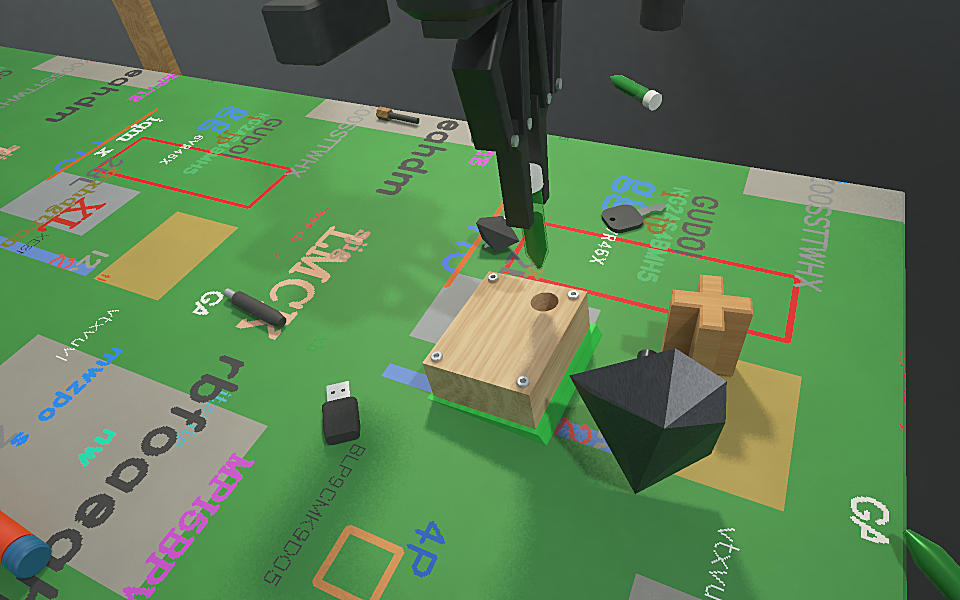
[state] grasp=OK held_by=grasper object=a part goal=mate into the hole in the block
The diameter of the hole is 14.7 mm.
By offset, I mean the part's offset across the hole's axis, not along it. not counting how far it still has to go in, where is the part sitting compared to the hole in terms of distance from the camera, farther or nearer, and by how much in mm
farther, 4.4 mm
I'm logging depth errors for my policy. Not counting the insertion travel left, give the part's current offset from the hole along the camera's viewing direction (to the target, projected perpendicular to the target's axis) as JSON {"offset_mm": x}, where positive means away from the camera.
{"offset_mm": 4.4}
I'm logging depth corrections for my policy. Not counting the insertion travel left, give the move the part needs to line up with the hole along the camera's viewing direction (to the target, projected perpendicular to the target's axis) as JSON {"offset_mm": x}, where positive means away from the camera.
{"offset_mm": -4.4}
